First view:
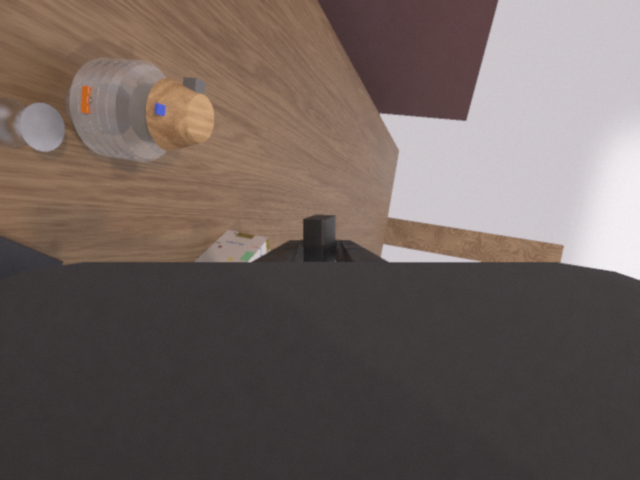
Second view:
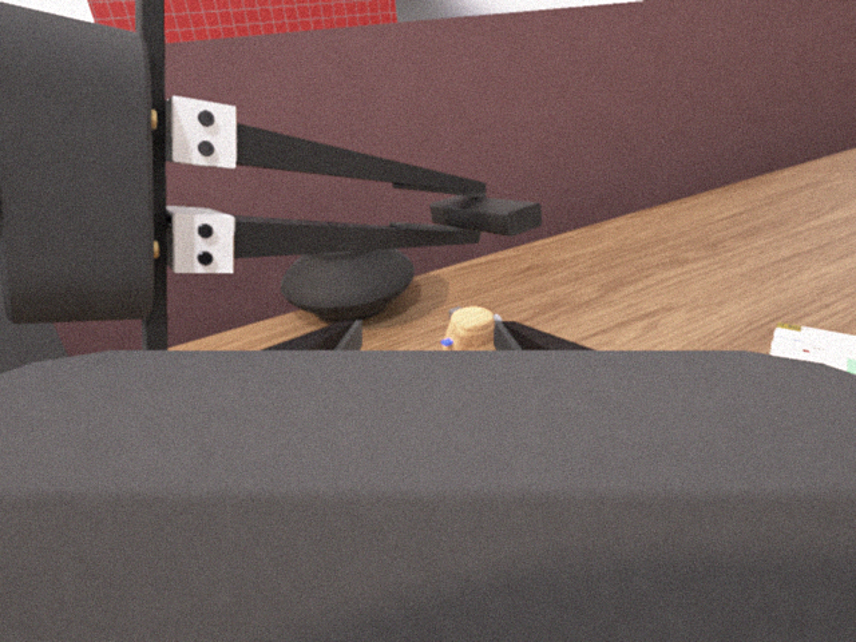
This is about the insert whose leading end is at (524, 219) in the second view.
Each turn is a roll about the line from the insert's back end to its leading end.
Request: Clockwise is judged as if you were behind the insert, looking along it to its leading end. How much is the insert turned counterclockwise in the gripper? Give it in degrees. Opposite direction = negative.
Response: -18
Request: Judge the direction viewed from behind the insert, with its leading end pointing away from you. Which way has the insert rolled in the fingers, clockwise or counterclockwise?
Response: clockwise
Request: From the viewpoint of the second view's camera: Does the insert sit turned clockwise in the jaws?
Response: no
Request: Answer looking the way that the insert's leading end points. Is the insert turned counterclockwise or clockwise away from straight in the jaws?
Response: clockwise
